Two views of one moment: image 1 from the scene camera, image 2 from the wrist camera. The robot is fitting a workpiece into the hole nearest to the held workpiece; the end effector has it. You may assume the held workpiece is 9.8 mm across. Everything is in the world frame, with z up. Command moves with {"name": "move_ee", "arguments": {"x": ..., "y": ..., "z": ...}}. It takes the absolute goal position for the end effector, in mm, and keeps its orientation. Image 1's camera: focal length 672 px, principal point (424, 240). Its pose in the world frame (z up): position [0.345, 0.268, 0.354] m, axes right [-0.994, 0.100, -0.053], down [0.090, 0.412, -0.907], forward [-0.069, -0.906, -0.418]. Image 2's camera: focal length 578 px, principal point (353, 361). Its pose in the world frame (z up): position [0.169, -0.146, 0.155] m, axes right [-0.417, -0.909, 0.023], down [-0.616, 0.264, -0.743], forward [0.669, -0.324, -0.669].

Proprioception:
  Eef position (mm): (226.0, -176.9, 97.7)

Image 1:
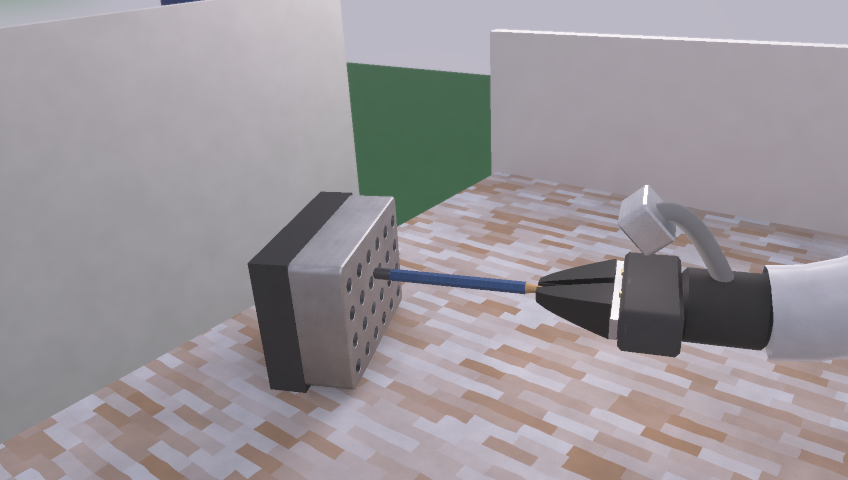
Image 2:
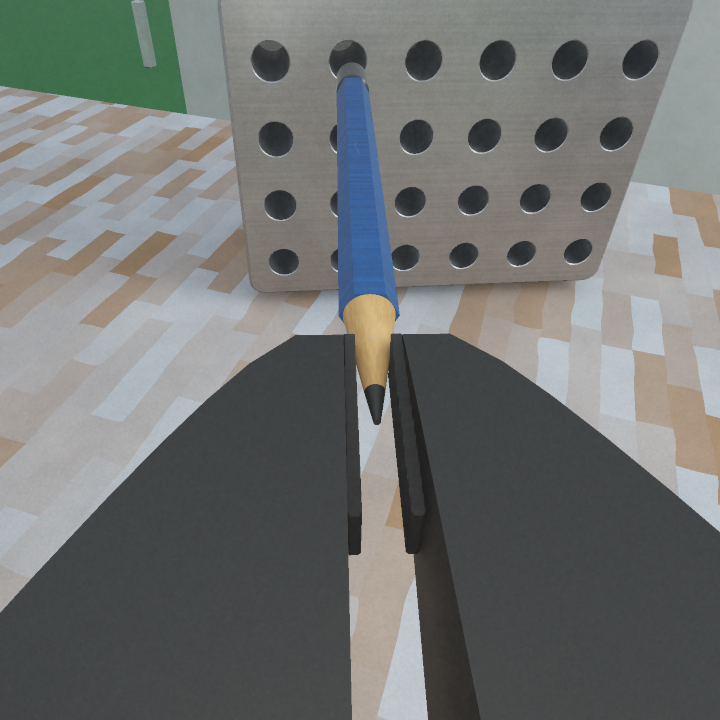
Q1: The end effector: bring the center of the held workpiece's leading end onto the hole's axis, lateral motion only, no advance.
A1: {"name": "move_ee", "arguments": {"x": 226.0, "y": -177.0, "z": 99.1}}
